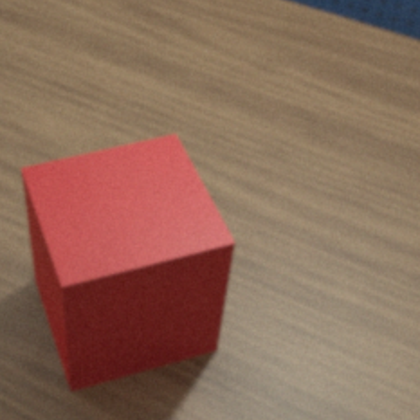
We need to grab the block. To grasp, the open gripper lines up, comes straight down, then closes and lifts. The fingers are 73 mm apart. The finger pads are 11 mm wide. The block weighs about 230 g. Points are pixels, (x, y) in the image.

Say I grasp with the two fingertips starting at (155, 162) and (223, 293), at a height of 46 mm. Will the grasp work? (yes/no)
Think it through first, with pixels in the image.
Way in: clear.
The fingers overlap it by 23 mm from their tips.
Width at the pads: 59 mm
Once gripped, the pads press on it head-on.
Weight: about 230 g
Center of mass: (123, 263), 30 mm horizontally from the middle of where it's gripped
The pads can hold that.
Answer: yes
